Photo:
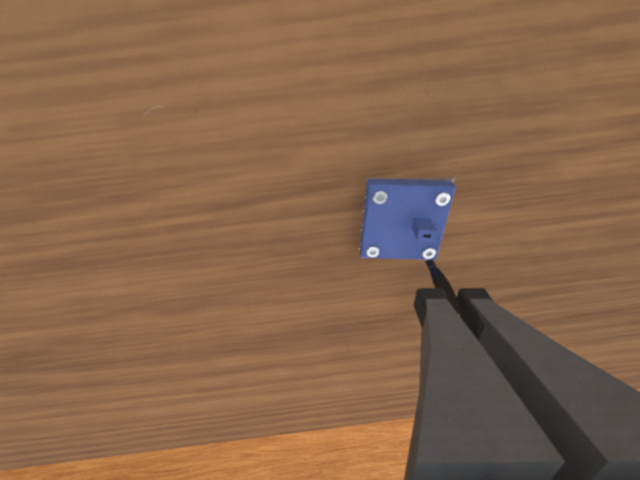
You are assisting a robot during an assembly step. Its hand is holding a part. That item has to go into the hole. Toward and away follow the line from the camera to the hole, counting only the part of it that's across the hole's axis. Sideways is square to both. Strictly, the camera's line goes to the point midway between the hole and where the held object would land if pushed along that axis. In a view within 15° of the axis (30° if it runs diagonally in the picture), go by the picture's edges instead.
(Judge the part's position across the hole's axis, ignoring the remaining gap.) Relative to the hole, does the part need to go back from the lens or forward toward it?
Forward toward the lens, 5 mm.
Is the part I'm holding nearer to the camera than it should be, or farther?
It's farther than it should be.
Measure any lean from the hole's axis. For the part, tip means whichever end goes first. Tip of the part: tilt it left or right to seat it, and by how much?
Right by 2°
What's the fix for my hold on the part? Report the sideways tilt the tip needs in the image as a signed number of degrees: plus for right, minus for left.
2°
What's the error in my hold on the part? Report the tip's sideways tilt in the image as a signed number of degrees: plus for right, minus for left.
-2°
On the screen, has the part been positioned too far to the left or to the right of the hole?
It has been positioned too far to the left.
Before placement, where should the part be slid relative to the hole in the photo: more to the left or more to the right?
It should be slid more to the right.
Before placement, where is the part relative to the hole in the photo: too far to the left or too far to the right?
It's too far to the left.
